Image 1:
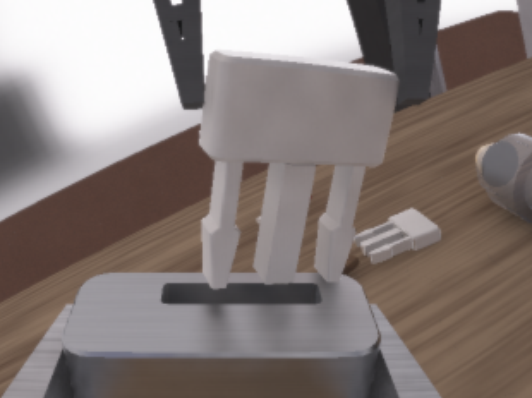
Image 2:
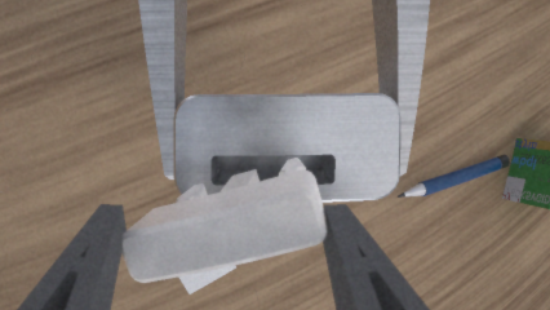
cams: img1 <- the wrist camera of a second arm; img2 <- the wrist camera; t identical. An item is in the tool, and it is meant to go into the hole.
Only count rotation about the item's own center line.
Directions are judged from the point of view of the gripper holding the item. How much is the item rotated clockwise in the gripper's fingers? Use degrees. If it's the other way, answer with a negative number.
-17
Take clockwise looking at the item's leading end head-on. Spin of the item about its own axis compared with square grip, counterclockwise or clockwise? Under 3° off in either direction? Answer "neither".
Clockwise
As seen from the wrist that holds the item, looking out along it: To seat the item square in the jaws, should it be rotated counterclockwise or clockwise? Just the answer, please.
Clockwise
